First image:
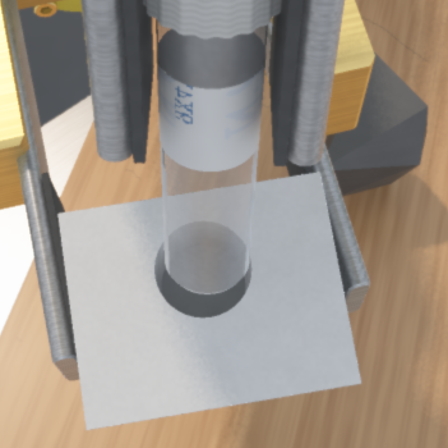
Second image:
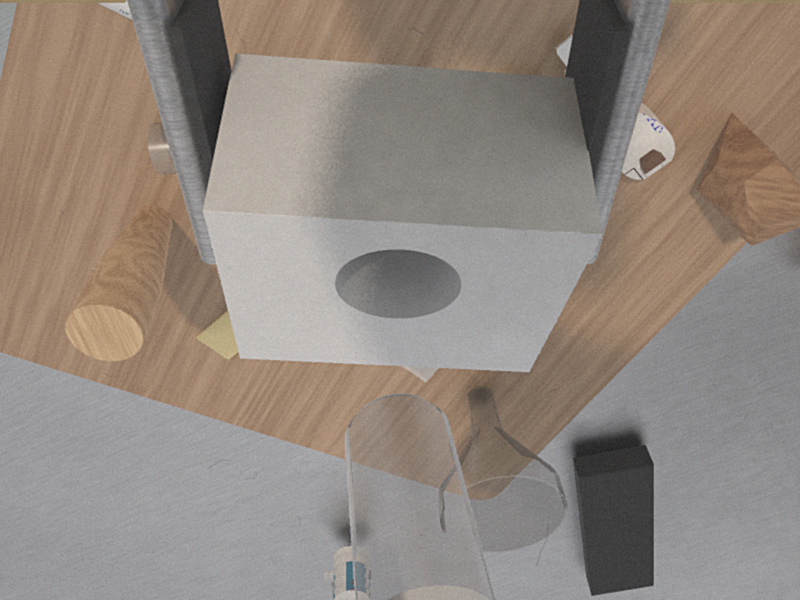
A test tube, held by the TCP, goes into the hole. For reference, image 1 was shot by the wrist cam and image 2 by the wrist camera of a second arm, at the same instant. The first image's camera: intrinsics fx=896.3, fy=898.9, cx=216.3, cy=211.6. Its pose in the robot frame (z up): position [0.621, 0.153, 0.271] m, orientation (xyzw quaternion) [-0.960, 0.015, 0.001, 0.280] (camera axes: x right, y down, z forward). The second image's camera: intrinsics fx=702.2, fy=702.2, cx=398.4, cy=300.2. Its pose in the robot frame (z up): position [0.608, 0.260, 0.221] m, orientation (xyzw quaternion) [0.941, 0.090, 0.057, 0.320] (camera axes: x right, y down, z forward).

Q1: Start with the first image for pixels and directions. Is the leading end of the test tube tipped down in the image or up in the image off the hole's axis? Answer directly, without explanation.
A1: Down
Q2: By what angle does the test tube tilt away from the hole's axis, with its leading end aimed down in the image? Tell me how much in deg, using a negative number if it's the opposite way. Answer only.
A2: 29
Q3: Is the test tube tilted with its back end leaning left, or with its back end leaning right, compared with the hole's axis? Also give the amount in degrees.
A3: Right, 1 deg
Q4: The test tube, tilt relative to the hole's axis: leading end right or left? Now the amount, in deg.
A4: Left, 1 deg
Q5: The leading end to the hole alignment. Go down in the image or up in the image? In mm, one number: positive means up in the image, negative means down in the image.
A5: 1.6
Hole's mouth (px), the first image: (203, 268)
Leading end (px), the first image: (207, 263)
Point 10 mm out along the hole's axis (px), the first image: (202, 258)
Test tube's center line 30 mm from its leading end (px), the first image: (210, 79)
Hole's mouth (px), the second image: (398, 286)
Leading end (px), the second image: (396, 431)
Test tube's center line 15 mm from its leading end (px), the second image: (416, 553)
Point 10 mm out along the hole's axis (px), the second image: (396, 368)
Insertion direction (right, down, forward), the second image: [0.01, -0.85, 0.53]
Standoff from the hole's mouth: 16.2 mm
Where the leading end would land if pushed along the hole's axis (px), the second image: (399, 294)
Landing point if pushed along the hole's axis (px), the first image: (206, 280)
